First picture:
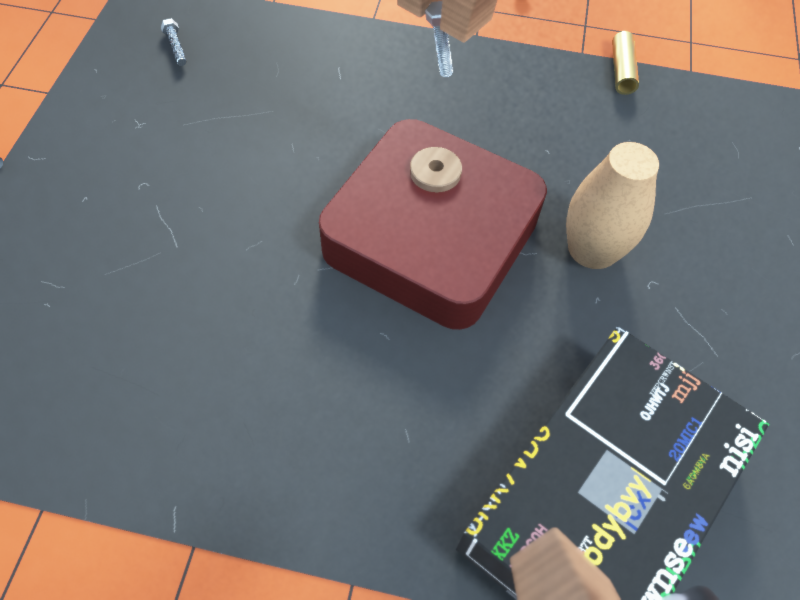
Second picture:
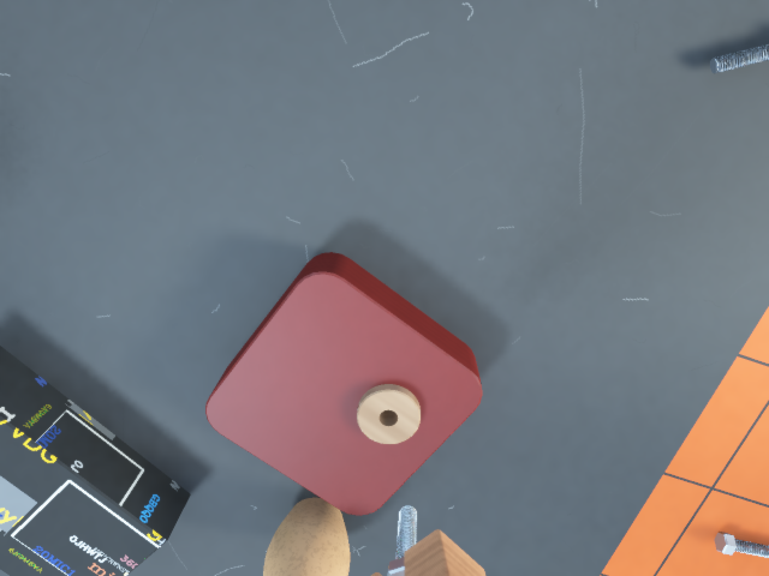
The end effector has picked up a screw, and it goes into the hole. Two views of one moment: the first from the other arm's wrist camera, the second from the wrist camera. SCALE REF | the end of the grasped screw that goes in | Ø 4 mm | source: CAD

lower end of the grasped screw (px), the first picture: (446, 72)
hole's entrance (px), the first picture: (436, 165)
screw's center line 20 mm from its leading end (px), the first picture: (439, 20)
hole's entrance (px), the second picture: (388, 418)
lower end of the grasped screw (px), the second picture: (408, 513)
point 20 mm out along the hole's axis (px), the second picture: (386, 463)
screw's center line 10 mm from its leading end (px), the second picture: (406, 539)
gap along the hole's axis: 36 mm
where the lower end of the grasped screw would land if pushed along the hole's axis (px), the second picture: (408, 422)
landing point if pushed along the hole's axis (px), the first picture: (437, 153)
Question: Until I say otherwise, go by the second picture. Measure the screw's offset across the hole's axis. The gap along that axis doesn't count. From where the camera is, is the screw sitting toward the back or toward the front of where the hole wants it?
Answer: back
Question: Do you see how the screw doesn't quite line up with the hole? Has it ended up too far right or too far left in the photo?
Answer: It's ended up too far right.
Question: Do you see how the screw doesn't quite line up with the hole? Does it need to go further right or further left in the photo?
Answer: It needs to go further left.
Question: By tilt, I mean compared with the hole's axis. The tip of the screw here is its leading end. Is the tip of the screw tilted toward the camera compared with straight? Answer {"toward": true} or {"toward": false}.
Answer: {"toward": false}
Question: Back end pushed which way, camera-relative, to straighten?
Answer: Away from the camera.
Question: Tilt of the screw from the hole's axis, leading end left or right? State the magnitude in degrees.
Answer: right, 2°
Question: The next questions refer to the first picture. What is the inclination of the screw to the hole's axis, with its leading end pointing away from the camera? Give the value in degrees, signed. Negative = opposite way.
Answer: +4
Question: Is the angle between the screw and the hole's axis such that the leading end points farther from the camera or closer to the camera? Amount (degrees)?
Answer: farther, 4°
